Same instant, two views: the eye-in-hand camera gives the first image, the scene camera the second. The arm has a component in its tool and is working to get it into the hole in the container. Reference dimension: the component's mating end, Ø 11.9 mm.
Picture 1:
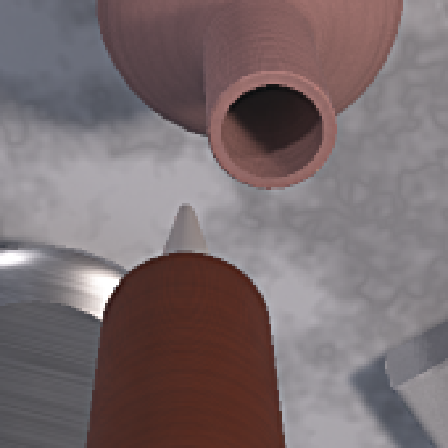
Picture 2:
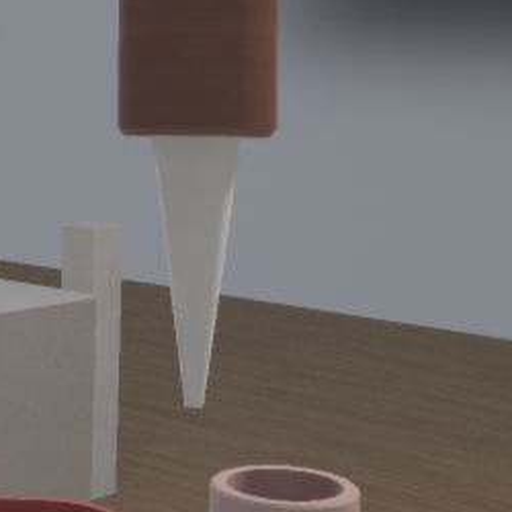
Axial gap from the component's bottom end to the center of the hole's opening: 12 mm
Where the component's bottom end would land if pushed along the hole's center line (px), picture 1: [185, 174]

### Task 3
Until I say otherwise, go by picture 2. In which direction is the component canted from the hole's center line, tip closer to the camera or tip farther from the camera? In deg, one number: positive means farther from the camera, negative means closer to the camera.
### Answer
-4

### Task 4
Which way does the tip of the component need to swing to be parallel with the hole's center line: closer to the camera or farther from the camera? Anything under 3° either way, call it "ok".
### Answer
Farther
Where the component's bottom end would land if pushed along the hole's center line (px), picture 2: [191, 497]
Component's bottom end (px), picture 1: [186, 211]
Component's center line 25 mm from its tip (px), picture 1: [185, 286]
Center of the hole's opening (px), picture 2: [284, 484]

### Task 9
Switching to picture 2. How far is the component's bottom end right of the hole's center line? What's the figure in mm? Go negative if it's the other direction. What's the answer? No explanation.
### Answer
-13

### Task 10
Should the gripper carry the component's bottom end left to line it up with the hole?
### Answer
No
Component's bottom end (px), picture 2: [193, 405]
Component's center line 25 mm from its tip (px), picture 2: [195, 217]
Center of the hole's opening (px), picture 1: [272, 131]

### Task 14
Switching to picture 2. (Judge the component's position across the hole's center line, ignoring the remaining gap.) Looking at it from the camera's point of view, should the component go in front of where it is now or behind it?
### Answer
behind

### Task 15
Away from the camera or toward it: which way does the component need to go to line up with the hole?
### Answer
away
